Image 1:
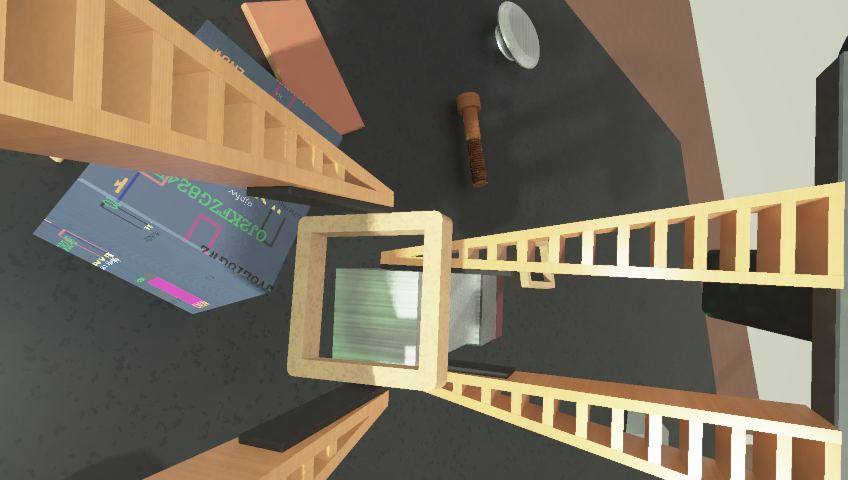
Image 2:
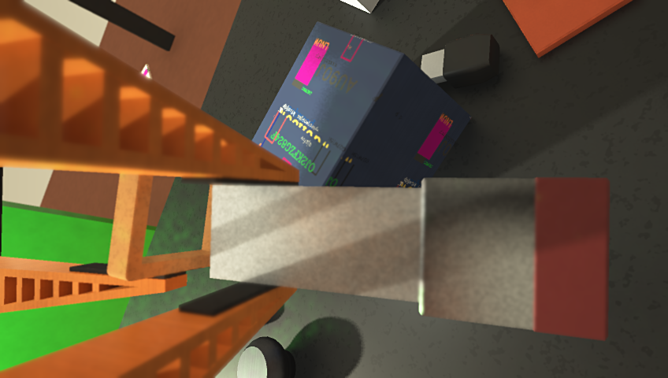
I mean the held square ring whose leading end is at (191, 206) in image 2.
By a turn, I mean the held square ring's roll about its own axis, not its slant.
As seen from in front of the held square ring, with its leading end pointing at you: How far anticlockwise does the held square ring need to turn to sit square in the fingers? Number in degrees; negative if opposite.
+2
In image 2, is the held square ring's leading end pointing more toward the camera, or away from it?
toward
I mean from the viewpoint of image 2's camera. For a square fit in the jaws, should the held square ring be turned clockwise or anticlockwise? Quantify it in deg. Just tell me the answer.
2° anticlockwise
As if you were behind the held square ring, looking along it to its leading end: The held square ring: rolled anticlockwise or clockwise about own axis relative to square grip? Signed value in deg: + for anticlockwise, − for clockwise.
+2
